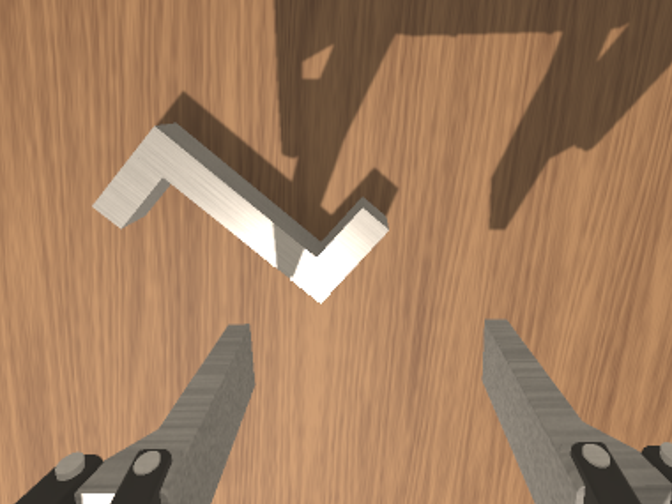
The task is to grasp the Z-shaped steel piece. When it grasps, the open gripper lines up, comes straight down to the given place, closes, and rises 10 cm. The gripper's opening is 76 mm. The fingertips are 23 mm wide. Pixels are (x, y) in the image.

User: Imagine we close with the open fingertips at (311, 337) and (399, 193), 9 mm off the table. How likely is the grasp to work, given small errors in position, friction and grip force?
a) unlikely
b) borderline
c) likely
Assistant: b
